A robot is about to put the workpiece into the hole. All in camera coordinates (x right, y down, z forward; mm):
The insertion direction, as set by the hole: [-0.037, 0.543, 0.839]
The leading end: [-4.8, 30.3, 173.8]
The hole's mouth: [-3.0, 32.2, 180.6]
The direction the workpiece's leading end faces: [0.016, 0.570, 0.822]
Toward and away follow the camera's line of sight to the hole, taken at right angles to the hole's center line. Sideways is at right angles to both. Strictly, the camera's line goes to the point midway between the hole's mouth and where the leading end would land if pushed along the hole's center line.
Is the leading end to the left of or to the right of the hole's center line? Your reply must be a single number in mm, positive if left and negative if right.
2.0

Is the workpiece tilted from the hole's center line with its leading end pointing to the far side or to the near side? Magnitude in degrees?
2 degrees to the near side

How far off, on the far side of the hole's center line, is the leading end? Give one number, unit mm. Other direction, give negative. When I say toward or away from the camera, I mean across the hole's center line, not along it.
-2.1

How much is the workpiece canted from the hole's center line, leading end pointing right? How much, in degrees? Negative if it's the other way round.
3
